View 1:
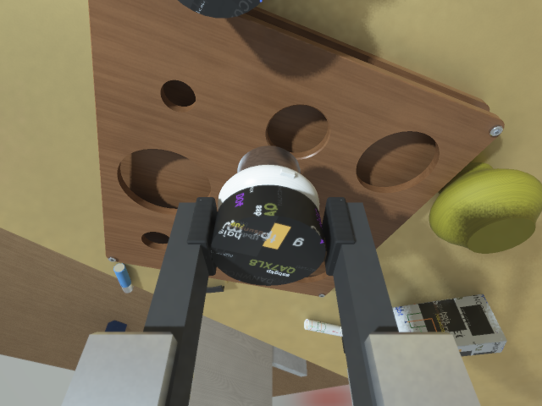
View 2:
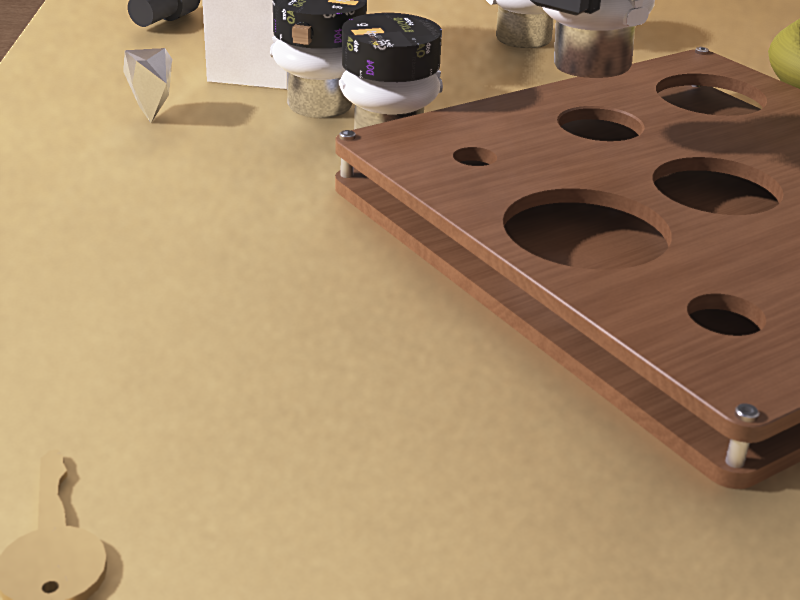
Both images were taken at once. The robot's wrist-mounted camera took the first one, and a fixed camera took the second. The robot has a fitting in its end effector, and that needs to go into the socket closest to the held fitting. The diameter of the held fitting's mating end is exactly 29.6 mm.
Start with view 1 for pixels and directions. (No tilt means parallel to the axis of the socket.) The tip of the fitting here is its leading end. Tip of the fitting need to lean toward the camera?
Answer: Yes
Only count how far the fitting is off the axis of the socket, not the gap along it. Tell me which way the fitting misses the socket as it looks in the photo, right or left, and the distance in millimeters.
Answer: Left, 15.6 millimeters
